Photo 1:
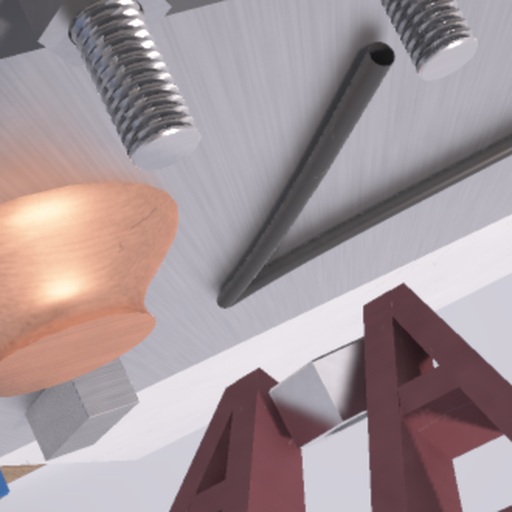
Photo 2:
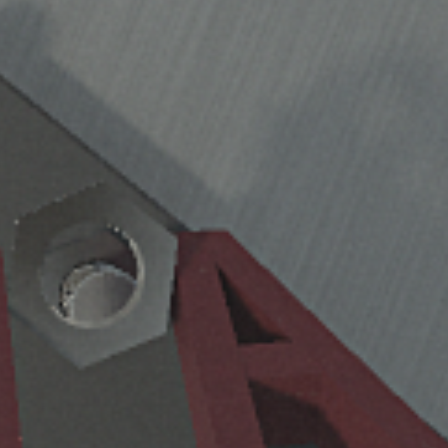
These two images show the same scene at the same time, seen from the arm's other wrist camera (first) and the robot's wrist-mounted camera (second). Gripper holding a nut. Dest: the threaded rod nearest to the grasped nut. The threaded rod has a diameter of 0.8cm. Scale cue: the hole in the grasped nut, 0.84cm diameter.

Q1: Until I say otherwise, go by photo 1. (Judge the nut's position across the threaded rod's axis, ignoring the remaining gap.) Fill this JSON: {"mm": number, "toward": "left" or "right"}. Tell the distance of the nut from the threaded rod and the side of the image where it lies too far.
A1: {"mm": 6, "toward": "right"}
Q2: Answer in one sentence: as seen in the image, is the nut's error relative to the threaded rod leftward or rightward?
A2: Its error is rightward.
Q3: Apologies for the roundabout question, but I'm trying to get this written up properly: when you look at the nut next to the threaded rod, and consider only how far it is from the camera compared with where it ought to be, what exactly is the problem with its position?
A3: It's too far from the camera
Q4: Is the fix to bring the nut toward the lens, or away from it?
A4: Toward the lens, 3 mm.
